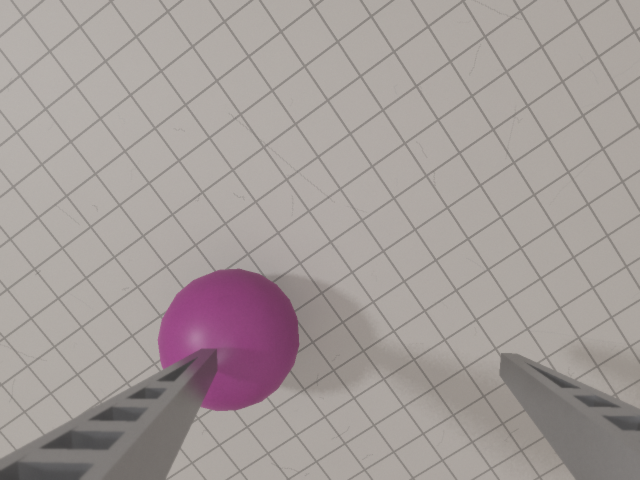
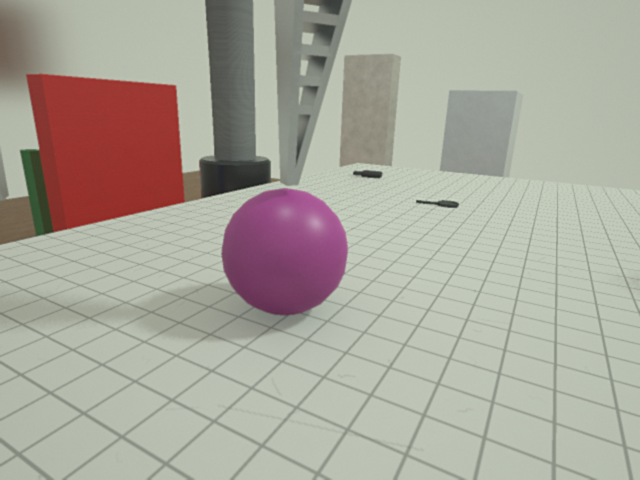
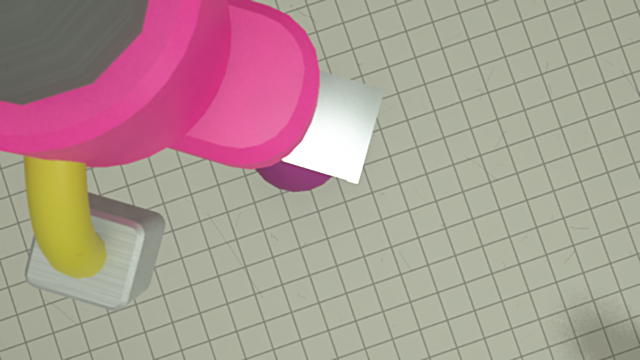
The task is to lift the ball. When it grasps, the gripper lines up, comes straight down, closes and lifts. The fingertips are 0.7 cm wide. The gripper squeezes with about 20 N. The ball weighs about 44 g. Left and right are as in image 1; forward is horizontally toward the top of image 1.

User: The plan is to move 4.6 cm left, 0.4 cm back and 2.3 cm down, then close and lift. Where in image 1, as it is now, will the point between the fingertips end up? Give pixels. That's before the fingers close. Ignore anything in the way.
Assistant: [227, 344]

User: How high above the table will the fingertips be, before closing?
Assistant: 3.2 cm

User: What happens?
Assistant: It's held firmly, and lifts cleanly.

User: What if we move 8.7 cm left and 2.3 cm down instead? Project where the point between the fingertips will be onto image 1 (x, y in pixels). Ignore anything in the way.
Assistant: [116, 332]

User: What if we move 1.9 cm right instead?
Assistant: [418, 362]

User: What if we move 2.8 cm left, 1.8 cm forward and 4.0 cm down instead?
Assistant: [280, 275]
